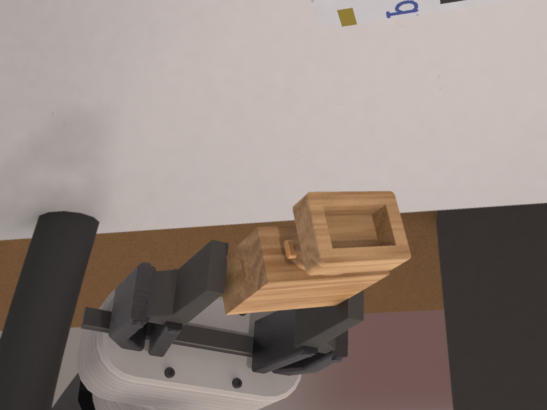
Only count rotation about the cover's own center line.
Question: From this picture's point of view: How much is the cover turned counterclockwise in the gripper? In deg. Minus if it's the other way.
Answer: 15
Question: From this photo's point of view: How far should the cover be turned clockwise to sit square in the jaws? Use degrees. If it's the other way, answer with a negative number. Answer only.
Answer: 15
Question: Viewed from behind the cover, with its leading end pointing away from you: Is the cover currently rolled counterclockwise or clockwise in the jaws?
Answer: Clockwise
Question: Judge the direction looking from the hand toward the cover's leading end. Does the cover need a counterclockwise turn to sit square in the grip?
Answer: Yes
